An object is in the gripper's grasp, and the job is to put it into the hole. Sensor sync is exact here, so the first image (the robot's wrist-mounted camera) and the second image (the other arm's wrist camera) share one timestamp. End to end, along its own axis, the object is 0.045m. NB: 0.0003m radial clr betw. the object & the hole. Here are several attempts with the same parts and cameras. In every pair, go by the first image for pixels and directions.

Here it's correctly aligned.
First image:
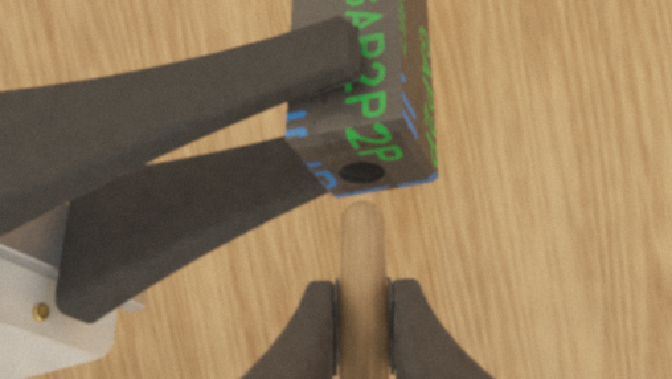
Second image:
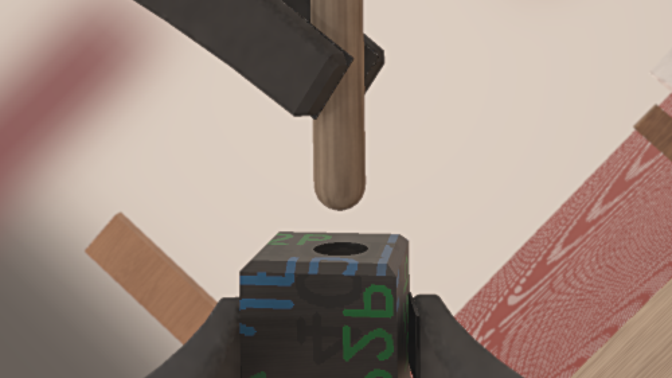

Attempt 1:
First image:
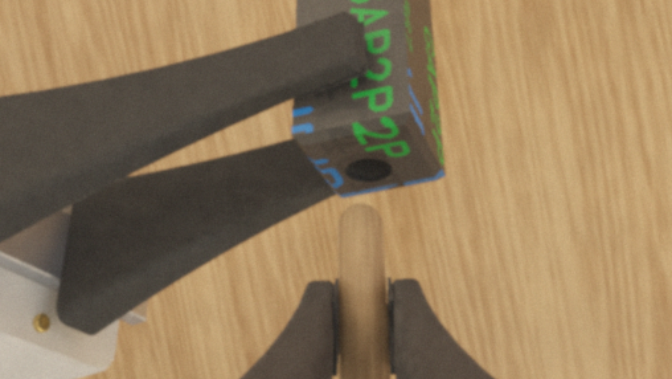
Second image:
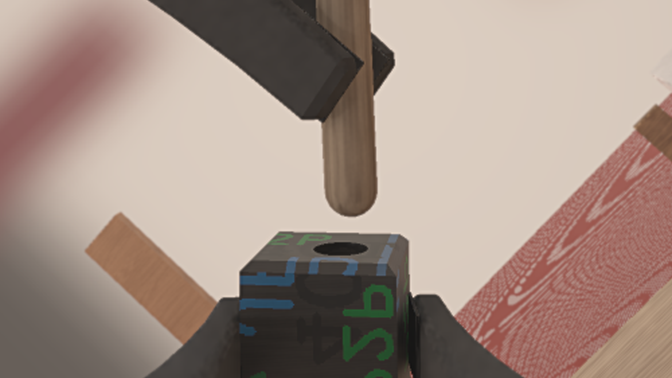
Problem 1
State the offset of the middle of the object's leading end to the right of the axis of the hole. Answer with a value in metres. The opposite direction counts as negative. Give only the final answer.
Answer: -0.0021
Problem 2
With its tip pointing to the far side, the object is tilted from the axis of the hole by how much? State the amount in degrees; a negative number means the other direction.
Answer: 2
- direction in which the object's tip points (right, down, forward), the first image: [-0.06, -0.77, 0.64]

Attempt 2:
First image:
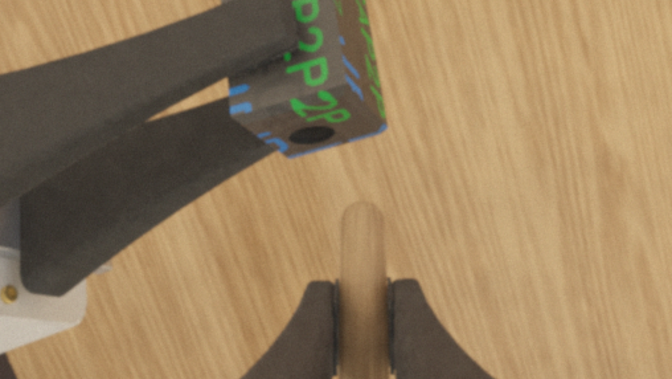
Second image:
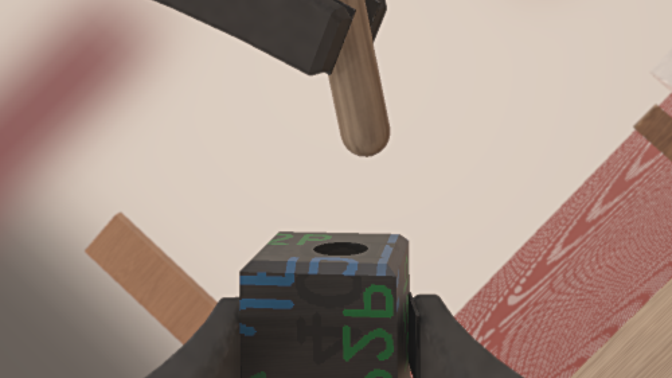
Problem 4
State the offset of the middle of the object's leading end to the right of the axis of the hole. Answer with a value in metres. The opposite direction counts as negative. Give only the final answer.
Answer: 0.0085
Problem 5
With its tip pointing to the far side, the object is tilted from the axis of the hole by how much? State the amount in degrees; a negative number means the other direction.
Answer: 8
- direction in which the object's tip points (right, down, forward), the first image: [-0.04, -0.82, 0.58]

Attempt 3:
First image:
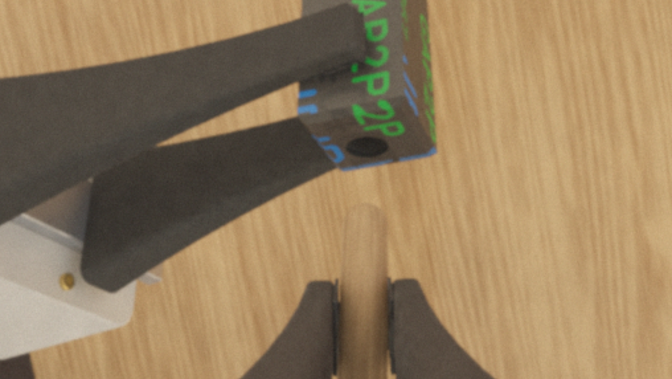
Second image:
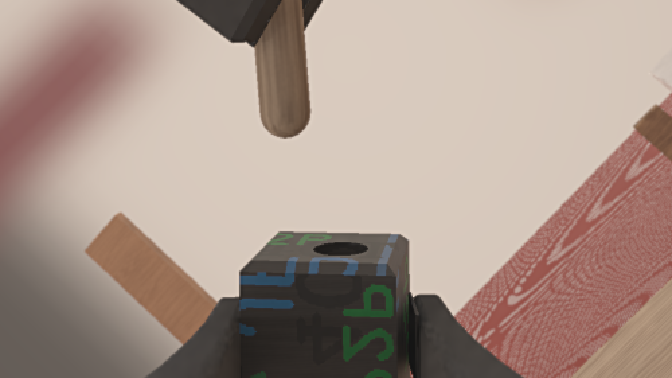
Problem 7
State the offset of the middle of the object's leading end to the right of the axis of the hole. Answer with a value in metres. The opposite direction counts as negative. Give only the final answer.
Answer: -0.0005
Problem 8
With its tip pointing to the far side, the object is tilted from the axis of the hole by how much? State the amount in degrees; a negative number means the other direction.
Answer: 3
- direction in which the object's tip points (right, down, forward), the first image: [-0.01, -0.78, 0.63]

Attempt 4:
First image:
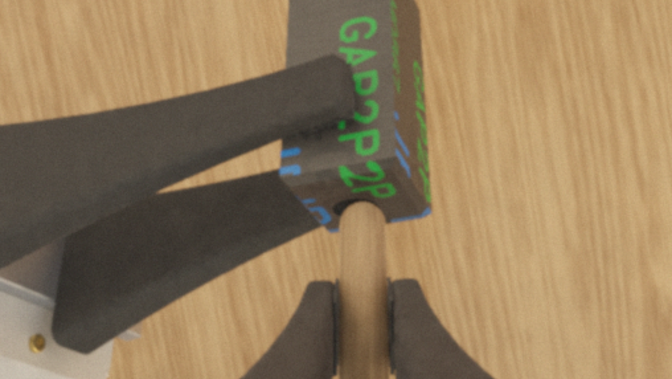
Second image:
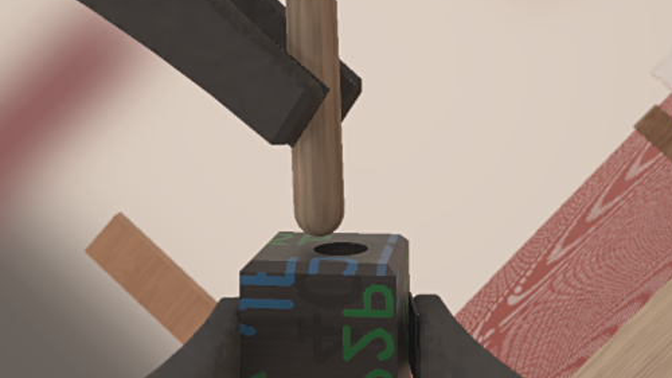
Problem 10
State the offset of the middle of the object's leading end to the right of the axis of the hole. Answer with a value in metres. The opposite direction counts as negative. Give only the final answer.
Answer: 0.0014
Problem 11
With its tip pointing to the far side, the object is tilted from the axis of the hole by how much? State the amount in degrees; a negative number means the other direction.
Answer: 1
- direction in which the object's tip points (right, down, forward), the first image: [-0.04, -0.79, 0.61]

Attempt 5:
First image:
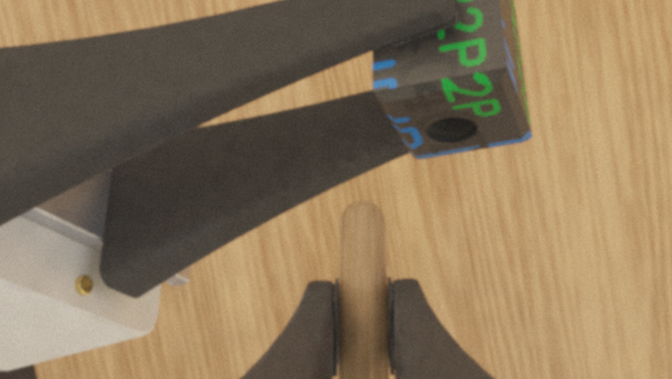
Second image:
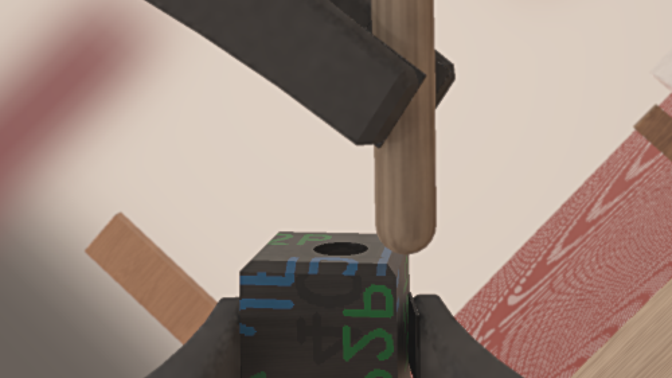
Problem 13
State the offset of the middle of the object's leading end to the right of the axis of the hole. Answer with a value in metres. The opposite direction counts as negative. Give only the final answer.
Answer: -0.0187
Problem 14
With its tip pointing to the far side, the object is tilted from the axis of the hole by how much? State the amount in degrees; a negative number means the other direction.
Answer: 0
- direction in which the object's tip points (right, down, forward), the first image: [-0.03, -0.82, 0.57]
